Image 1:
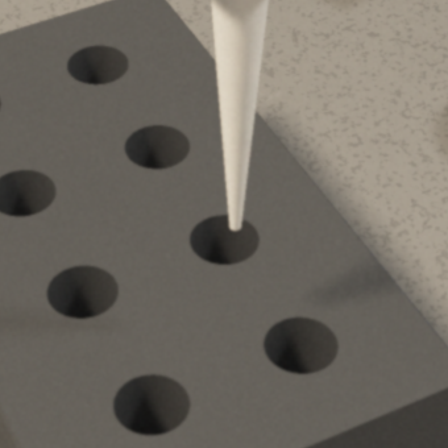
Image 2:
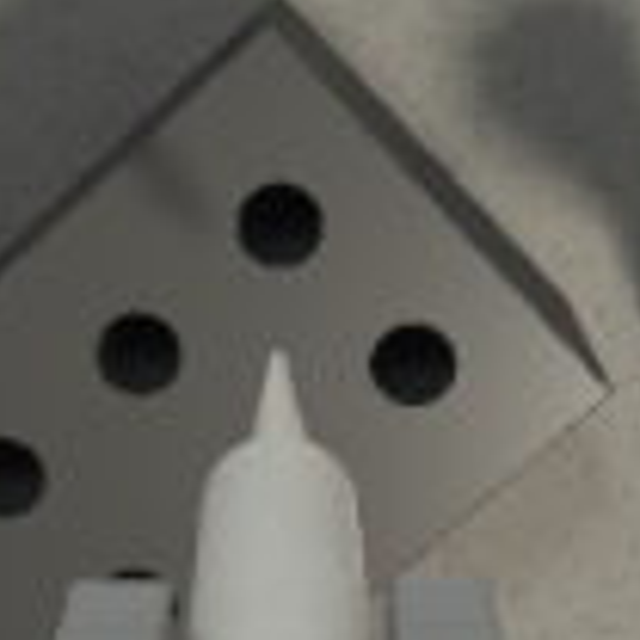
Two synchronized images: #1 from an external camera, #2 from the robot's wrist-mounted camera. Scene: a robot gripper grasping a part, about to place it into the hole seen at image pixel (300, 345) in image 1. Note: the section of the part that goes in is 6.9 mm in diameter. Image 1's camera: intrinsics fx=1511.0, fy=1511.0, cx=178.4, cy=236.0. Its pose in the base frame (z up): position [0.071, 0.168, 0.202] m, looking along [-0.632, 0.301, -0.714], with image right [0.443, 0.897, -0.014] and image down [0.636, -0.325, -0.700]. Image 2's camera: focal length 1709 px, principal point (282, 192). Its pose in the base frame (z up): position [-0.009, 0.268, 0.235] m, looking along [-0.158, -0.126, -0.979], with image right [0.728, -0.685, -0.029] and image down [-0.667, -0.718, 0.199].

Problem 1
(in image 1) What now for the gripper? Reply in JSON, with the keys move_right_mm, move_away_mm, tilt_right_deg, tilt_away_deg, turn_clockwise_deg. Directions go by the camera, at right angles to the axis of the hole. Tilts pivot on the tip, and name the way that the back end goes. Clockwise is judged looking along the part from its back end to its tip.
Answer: {"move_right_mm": 9.3, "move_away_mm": -1.7, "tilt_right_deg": 0, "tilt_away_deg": 2, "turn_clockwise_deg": 0}
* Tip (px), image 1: (235, 226)
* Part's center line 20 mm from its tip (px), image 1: (237, 112)
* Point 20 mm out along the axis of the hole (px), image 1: (307, 243)
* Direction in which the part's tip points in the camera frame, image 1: [0.01, 0.67, 0.74]
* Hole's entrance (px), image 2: (280, 225)
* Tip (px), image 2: (277, 358)
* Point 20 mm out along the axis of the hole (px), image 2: (274, 267)
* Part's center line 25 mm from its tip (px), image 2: (278, 437)
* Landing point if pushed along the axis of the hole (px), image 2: (283, 305)
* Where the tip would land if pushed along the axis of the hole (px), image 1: (233, 332)
